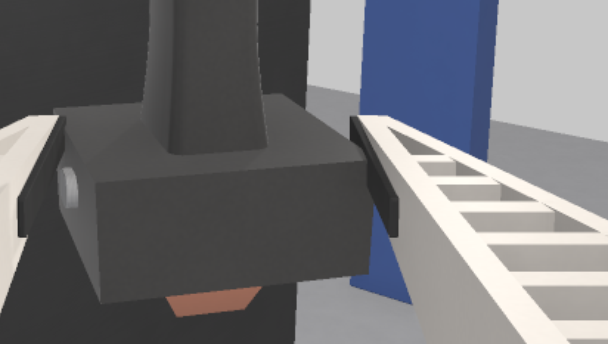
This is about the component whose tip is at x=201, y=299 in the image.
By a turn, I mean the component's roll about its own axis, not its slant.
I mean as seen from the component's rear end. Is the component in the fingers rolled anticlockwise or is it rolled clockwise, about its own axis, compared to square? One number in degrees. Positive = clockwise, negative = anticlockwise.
-15

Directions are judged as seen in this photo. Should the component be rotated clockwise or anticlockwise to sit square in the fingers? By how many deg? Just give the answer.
Clockwise, 15°
